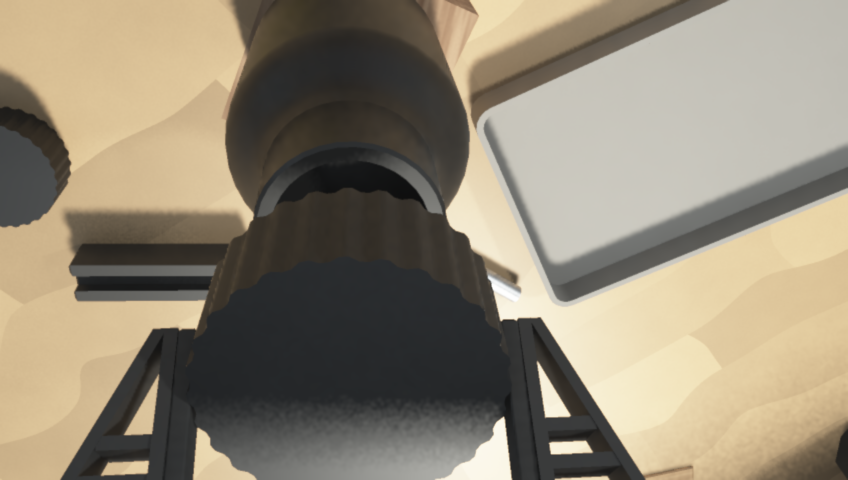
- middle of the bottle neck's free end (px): (351, 233)
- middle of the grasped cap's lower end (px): (353, 313)
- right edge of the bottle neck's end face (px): (444, 231)
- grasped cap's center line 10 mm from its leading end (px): (352, 359)
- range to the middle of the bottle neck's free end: 13.0 cm
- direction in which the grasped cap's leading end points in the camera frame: [-0.06, -0.52, 0.85]
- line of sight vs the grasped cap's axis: 37°
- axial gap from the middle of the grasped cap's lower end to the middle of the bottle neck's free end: 25.3 mm
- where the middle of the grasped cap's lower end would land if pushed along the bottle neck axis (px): (351, 225)
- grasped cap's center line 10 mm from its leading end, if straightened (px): (354, 358)
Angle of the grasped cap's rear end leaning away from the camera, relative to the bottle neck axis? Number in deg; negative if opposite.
1
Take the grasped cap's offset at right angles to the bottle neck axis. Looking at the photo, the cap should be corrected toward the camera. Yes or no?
No
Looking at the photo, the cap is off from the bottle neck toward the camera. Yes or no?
Yes
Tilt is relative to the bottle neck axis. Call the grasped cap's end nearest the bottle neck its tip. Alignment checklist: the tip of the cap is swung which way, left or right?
right
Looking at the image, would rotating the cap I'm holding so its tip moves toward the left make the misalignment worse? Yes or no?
No
